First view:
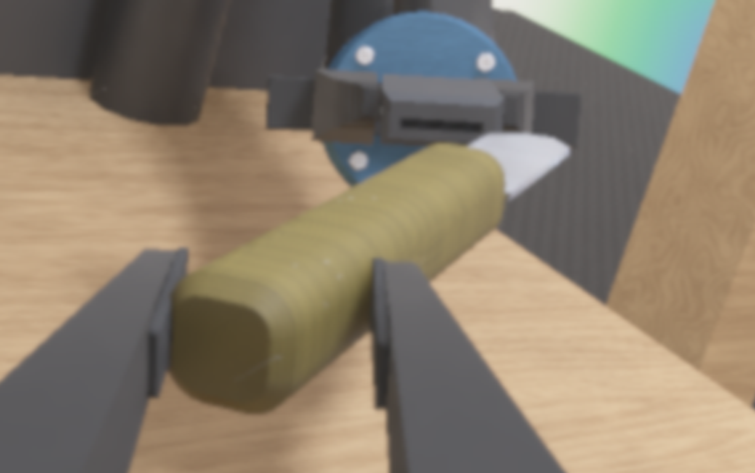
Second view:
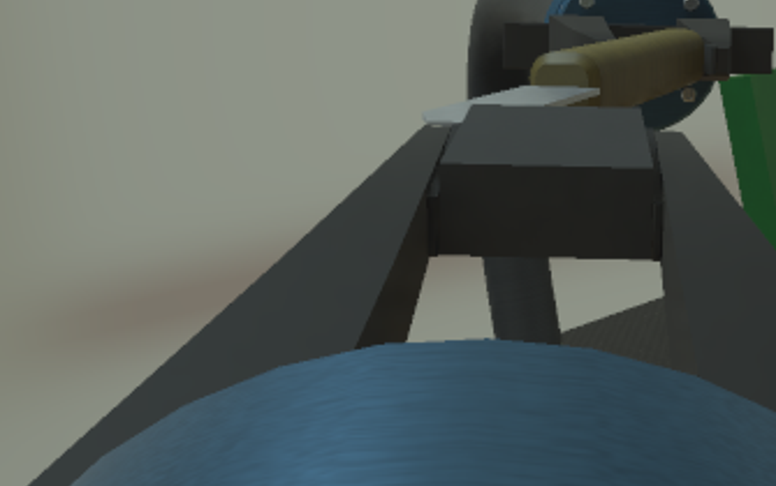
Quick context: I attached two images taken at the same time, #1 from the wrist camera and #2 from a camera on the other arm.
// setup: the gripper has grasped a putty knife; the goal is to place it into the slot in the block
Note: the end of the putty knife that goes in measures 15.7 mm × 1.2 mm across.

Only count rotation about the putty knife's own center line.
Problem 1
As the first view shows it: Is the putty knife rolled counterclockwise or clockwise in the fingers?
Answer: clockwise
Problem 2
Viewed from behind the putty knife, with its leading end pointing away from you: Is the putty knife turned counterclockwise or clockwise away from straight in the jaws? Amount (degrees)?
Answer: clockwise, 2°
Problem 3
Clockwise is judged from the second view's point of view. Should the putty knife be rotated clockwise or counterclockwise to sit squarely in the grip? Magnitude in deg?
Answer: clockwise, 2°
